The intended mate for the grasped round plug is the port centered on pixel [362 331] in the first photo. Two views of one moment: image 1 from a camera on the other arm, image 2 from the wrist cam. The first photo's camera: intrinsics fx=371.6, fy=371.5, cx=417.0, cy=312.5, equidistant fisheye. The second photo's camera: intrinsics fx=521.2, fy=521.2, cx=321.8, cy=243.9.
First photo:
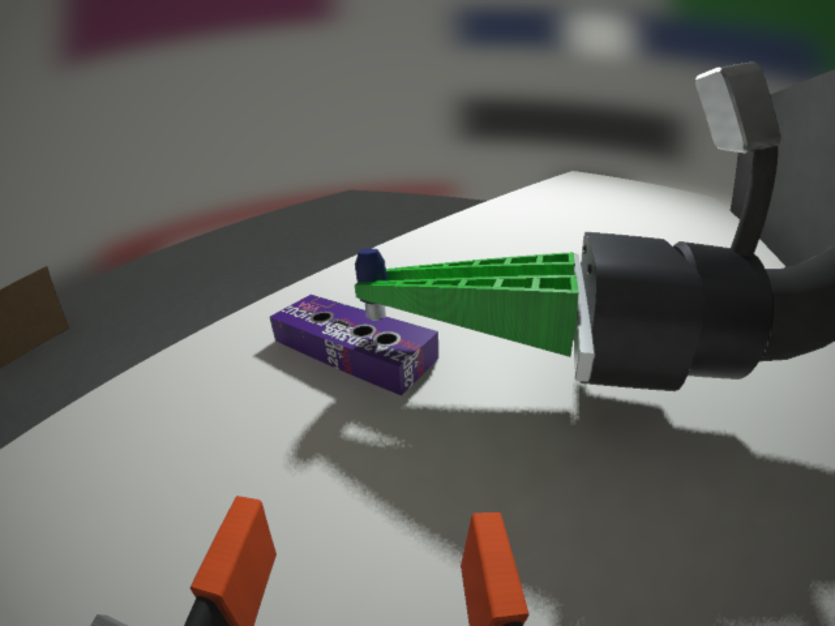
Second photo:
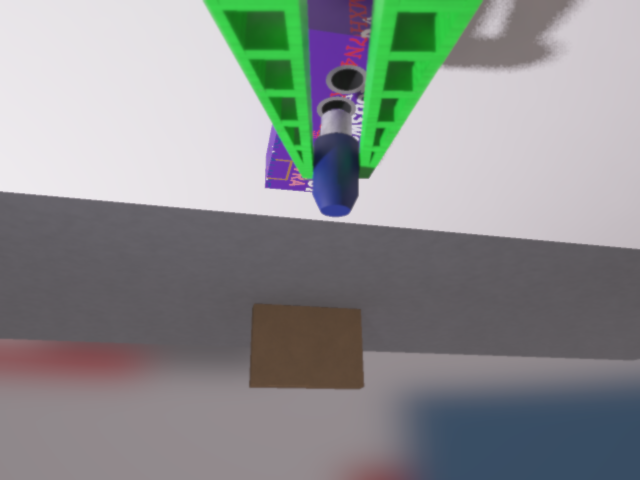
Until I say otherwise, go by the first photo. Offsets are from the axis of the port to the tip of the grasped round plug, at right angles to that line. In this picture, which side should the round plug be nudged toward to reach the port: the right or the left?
It should be nudged toward the left.
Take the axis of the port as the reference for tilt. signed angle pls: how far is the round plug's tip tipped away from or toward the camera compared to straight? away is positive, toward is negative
-3°
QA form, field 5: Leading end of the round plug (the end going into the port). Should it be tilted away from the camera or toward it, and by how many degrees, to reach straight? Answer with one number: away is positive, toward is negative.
3°
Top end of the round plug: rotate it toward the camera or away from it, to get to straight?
Toward
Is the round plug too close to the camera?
Yes.
